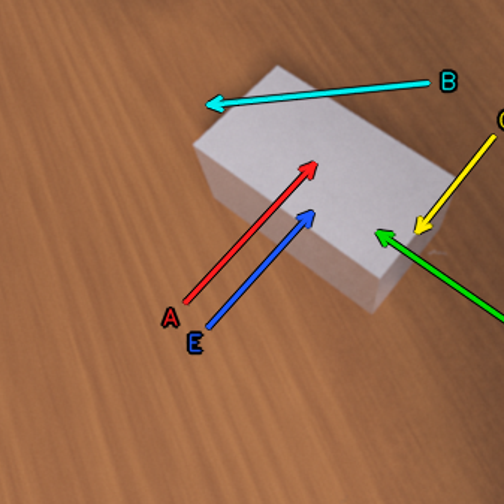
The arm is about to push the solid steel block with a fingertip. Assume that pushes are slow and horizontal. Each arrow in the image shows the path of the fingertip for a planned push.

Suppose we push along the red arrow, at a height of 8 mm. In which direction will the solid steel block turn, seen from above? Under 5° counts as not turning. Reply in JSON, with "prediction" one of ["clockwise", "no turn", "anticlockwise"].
{"prediction": "clockwise"}
